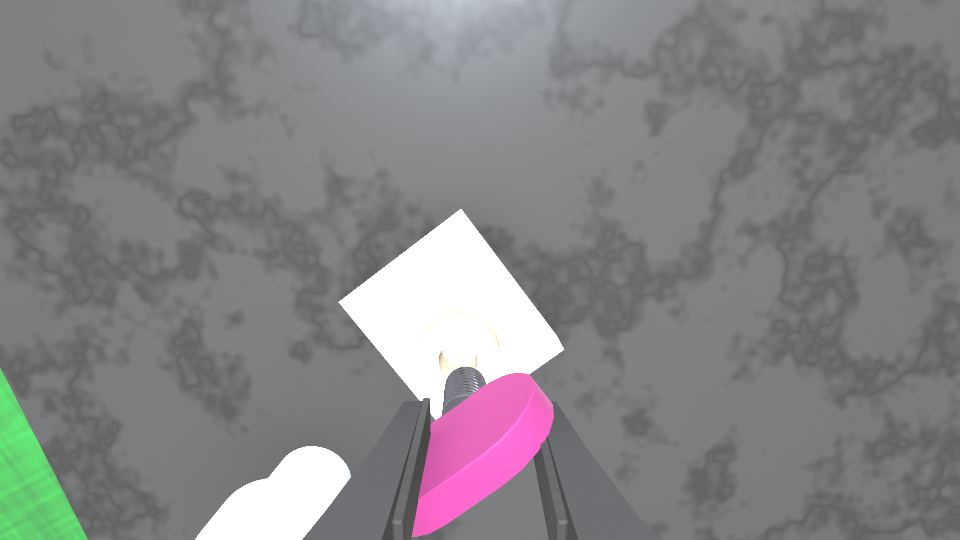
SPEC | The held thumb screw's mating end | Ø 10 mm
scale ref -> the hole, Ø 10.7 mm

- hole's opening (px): [458, 360]
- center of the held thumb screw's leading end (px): [465, 385]
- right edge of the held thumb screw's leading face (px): [485, 386]
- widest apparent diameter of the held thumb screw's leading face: 40 px
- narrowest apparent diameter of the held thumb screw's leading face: 38 px
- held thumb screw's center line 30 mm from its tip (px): [464, 456]
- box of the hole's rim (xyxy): [438, 342, 477, 379]
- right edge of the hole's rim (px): [477, 362]
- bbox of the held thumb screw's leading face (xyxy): [445, 366, 485, 404]
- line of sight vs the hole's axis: 21 degrees
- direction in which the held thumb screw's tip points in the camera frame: [-0.02, -0.17, 0.99]
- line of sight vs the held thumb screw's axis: 24 degrees
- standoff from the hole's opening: 15.7 mm
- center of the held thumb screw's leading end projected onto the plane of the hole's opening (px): [467, 361]
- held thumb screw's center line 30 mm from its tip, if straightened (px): [460, 455]
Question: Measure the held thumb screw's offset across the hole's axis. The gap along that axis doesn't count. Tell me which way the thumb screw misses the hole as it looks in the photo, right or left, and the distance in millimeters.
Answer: Right, 2.5 millimeters
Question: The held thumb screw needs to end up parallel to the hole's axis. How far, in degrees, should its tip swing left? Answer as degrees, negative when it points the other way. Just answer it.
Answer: -1
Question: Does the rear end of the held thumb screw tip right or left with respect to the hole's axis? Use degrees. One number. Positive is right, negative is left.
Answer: 1
